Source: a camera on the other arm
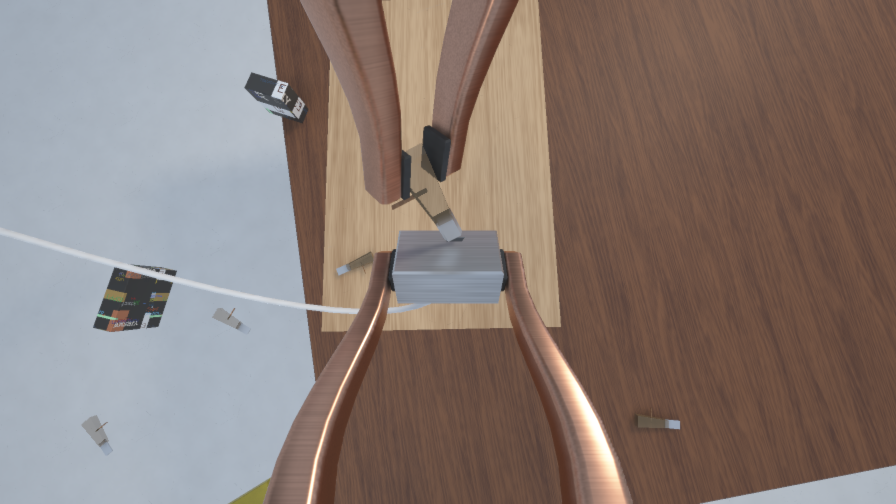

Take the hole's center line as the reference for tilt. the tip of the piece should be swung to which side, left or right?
left
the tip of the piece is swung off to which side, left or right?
right
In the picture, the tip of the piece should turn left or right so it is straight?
left
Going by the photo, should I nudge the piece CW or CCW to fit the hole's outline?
Nudge it 16° CW.
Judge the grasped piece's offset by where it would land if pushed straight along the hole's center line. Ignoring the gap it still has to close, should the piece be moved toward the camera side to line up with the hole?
No
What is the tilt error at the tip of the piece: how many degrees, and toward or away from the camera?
10° away from the camera
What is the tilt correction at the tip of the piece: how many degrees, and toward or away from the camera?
10° toward the camera
